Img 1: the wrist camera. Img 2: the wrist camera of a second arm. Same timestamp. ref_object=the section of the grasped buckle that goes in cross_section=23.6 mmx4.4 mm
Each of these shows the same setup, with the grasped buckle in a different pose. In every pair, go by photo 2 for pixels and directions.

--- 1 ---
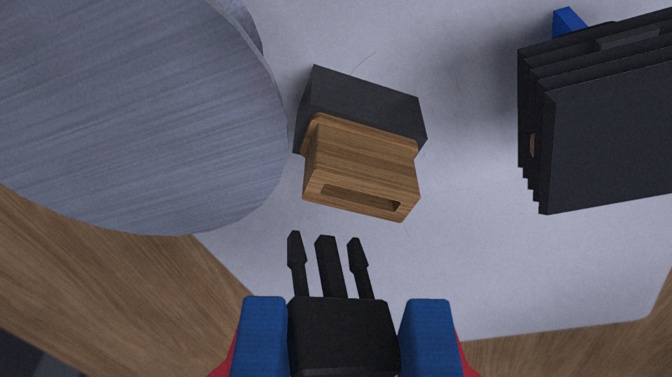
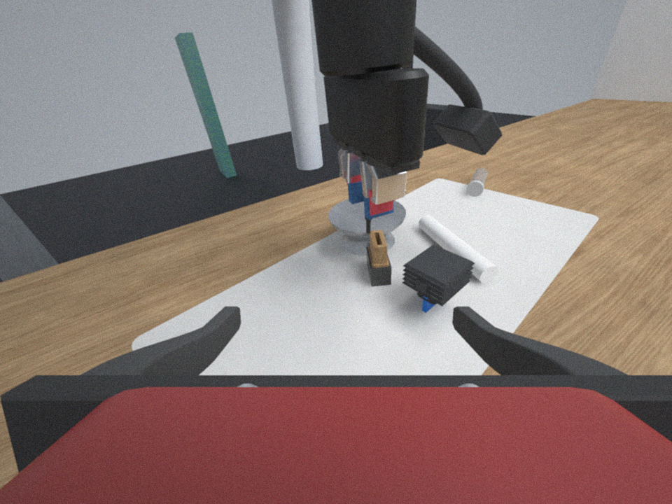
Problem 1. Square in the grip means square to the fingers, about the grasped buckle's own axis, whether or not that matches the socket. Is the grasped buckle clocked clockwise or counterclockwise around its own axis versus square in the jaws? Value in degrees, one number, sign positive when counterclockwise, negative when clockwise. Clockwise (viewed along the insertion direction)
-26
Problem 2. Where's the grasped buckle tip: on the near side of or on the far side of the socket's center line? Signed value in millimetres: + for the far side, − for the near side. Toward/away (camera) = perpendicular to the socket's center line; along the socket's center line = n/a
7
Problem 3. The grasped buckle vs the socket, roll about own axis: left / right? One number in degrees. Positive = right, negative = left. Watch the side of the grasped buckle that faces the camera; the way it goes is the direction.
-6
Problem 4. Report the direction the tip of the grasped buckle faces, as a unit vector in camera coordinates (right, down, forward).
[0.07, 0.68, 0.73]

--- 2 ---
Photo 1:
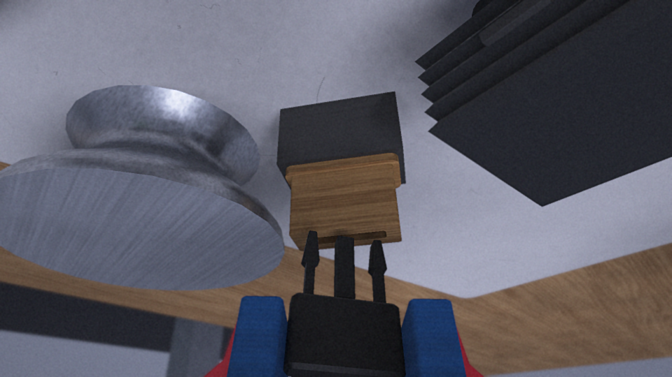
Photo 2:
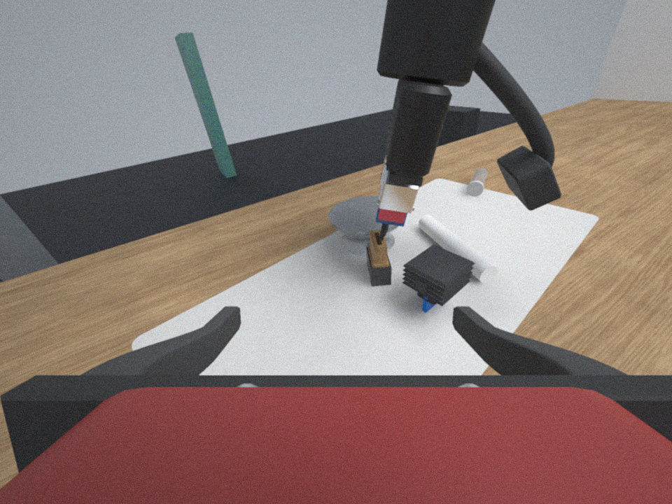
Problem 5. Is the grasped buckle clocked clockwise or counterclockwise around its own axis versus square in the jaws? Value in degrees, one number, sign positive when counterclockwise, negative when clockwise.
-12
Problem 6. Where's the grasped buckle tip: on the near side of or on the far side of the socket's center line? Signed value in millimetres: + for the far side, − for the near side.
1
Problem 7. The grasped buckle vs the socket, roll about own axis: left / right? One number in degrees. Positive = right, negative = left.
-23
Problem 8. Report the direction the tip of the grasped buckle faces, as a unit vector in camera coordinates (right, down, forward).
[-0.10, 0.81, 0.57]

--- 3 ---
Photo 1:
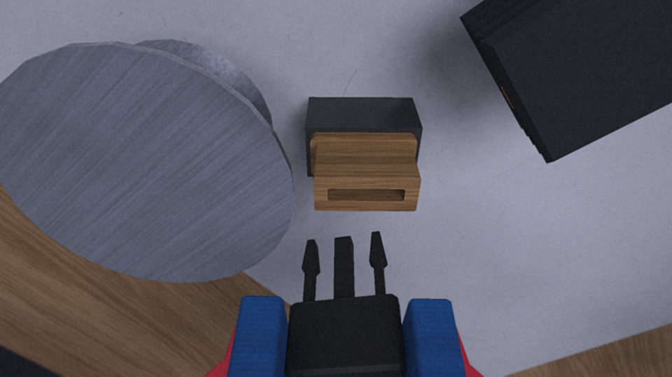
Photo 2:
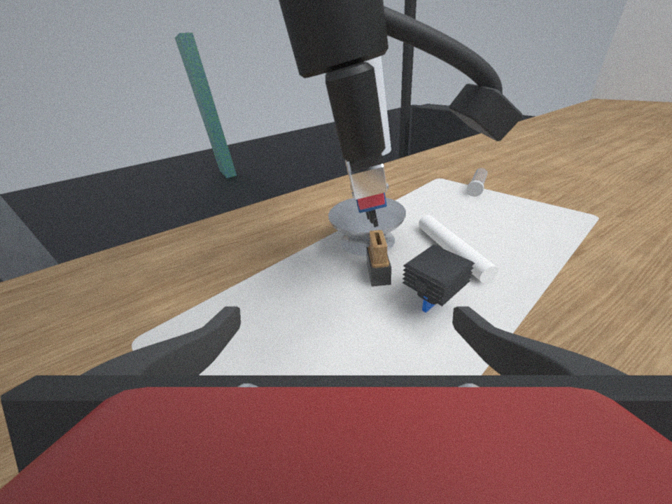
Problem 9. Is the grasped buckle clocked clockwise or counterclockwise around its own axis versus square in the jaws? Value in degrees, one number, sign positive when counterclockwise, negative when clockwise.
13
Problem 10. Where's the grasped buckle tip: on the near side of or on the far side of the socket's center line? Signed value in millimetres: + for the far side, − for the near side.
6
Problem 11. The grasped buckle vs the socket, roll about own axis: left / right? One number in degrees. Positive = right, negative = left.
13
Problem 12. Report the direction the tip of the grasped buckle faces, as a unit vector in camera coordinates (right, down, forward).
[0.24, 0.79, 0.56]
